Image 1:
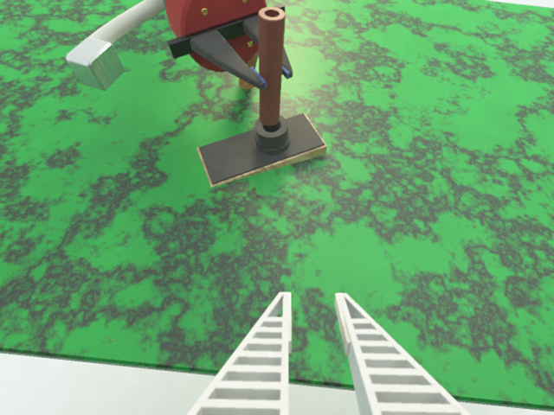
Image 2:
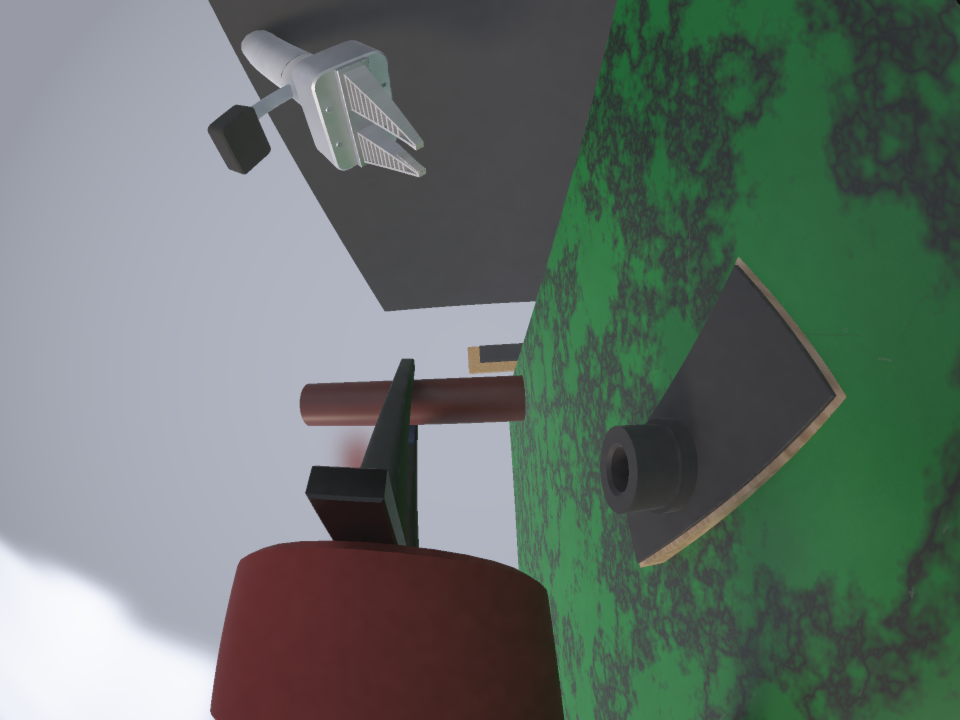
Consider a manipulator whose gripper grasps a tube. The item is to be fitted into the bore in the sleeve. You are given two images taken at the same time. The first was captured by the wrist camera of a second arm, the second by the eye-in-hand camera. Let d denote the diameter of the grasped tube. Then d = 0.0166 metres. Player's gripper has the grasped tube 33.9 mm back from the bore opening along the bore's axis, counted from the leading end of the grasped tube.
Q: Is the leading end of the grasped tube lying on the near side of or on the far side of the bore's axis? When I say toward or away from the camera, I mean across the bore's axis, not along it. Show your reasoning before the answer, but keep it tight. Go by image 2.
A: Image 2: tip at (522, 398), bore at (616, 469)
Image 1: tip at (269, 118), bore at (271, 125)
Let g be the gap along the axis, d the offset away from image 2's camera, and s the offset downward in image 2
s ≈ -27.4 mm
In image 2 it looks 31.9 mm out along the axis: 0.91 g + 0.42 d + 0.04 s = 31.9
In image 1 it looks -1.2 mm across the axis (right is positive): 0.97 d + 0.24 s = -1.2
Solving: g = 33.7 mm, d = 5.5 mm
Answer: far side
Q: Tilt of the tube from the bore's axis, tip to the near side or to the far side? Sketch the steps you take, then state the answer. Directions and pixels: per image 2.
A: If it were straight, the tube would be seen about 79° from end-on
It's seen about 84° from end-on
Its rear end leans 84 - 79 = 5° to the far side, so its tip points to the near side
Answer: near side
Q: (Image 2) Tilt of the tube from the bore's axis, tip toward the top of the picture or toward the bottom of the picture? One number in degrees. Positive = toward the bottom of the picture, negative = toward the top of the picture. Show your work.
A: Tip at (522, 398)
50 mm back along its center line: (386, 403)
If it were straight, that would be at (384, 397)
The difference has a component of 4.2 px toward the bottom of the picture
At about 2.73 px/mm, that's 4.2 / 2.73 = 1.5 mm
Its rear end leans asin(1.5 / 50) = 2° that way, so its tip points toward the top of the picture
Answer: -2
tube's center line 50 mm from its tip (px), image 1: (270, 63)
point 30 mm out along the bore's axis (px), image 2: (537, 474)
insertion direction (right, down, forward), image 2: [1.00, 0.00, 0.07]
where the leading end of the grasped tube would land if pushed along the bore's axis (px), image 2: (608, 397)
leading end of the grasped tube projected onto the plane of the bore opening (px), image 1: (271, 146)
